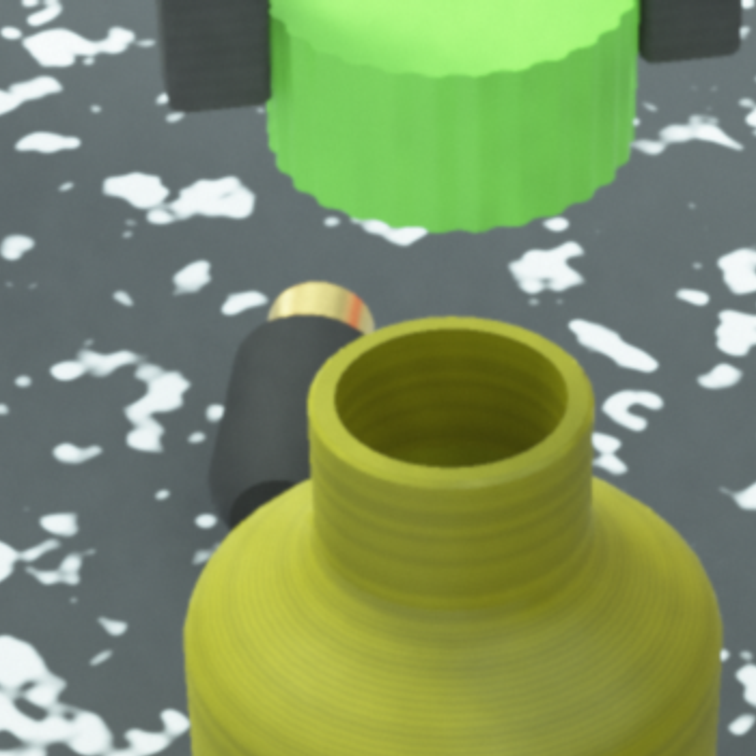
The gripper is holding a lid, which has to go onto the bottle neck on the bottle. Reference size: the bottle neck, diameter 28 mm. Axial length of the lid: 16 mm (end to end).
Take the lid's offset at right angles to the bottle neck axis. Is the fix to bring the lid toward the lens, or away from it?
Away from the lens, 1.0 mm.
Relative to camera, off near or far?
Near
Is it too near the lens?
Yes
